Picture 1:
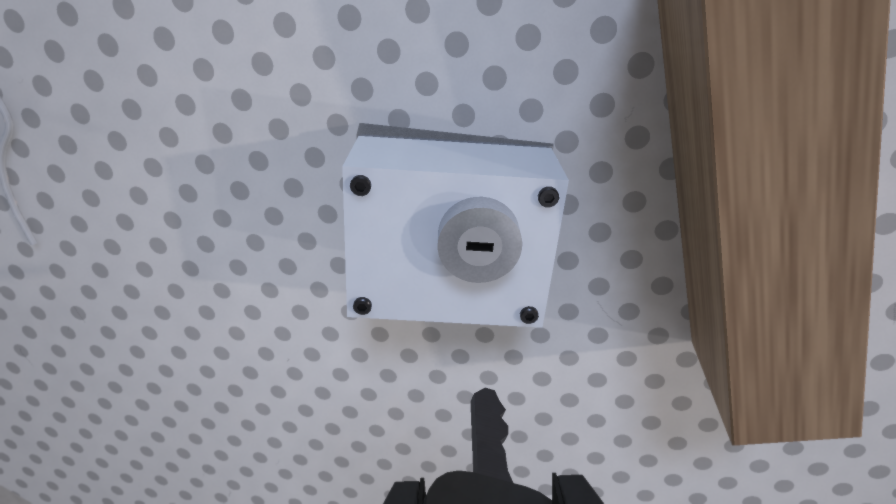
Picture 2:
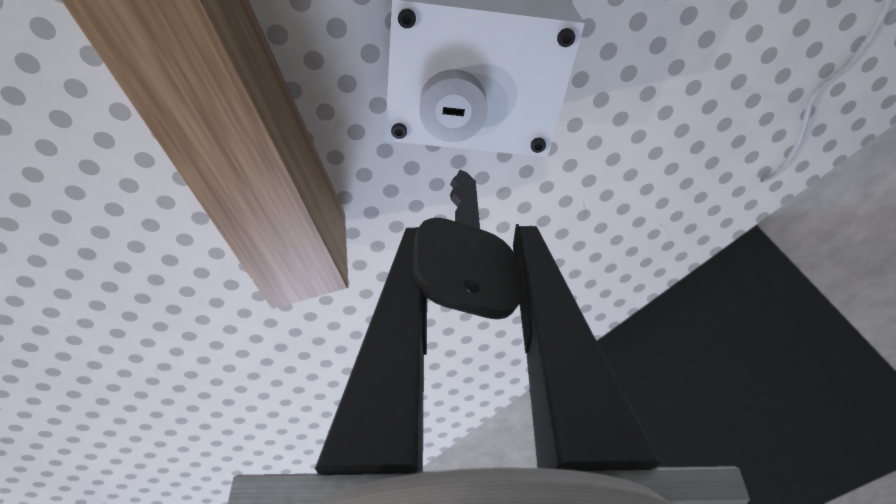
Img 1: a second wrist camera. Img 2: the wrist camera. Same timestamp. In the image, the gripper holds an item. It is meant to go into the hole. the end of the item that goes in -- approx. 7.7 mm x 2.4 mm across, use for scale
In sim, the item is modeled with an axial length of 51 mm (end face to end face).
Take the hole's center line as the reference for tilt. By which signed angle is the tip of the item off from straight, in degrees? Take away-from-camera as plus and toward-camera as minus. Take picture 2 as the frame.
-2.5°
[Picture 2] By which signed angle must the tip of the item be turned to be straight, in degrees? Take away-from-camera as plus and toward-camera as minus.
+2.5°
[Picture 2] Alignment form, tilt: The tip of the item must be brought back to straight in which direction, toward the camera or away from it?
The tip must be brought back 2.5° away from the camera.
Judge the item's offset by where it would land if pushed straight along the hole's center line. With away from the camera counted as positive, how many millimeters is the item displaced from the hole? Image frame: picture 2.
-7.5 mm
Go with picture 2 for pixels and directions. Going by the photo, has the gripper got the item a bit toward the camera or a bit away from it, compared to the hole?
A bit toward the camera, 7.5 mm.
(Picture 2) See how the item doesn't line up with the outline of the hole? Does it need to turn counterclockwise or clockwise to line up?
counterclockwise
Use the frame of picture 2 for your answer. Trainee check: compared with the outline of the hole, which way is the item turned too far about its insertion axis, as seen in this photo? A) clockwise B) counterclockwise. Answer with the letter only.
A
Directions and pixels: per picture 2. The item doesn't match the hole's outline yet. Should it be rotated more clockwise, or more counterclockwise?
It should be rotated more counterclockwise.
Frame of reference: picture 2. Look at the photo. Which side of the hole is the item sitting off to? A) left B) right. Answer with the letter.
B
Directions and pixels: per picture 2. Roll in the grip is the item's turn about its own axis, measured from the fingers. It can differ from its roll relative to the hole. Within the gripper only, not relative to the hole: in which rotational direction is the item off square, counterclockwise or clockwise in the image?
Clockwise
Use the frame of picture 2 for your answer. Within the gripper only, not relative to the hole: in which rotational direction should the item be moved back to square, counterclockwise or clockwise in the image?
Counterclockwise
